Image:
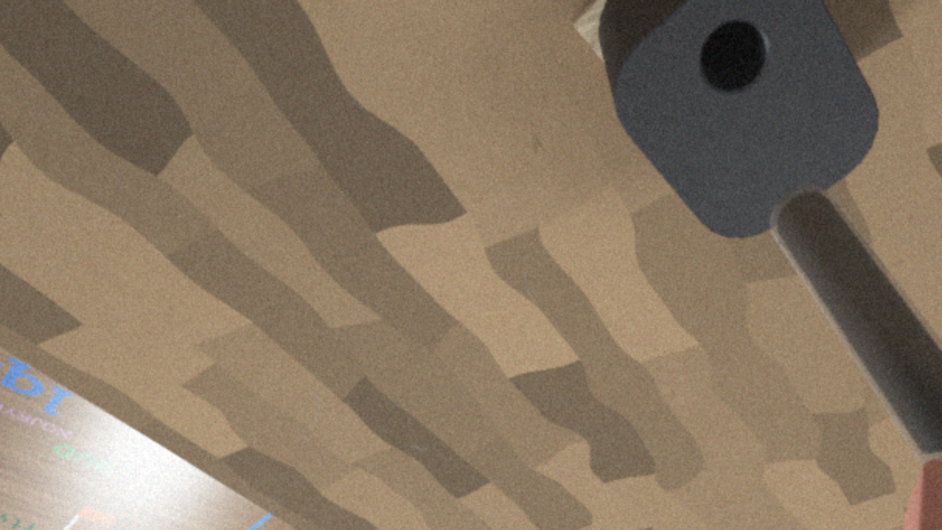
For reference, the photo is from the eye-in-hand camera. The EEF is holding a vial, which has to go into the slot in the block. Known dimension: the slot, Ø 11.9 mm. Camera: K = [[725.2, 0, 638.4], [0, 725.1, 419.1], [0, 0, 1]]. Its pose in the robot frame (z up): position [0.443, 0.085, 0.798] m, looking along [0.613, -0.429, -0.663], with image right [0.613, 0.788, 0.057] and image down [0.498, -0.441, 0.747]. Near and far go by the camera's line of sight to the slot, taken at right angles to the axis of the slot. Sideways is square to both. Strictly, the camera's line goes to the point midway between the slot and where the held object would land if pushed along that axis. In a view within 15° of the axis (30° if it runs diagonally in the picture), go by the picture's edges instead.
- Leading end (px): (798,210)
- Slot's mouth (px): (734,58)
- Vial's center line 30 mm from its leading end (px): (908,367)
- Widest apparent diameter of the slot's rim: 72 px
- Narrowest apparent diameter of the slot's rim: 62 px
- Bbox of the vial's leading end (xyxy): [770, 184, 826, 234]
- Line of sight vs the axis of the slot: 23°
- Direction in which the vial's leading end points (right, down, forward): [-0.32, -0.78, 0.54]
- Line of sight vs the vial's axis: 49°
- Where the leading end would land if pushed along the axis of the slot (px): (731,85)
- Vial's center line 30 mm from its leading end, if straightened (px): (871,344)

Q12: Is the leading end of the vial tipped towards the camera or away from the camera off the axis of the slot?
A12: Towards

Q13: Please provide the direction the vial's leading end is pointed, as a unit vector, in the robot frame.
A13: [-0.26, -0.14, -0.96]

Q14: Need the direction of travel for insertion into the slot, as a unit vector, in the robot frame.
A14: [0.00, -0.08, -1.00]

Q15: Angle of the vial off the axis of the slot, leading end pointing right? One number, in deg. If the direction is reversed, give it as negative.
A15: -4

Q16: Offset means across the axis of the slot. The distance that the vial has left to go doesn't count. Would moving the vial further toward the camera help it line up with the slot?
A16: Yes

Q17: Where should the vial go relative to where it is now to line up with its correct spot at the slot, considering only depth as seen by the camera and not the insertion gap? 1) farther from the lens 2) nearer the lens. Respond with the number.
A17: 2

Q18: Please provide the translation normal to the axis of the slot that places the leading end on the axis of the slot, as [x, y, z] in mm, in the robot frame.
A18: [-3.7, 3.1, -0.3]

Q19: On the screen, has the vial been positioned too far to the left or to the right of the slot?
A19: It has been positioned too far to the left.

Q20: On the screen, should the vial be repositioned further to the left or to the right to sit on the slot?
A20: It should be repositioned further to the right.

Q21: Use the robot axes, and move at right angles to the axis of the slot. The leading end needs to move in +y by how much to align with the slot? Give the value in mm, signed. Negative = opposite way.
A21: +3.1
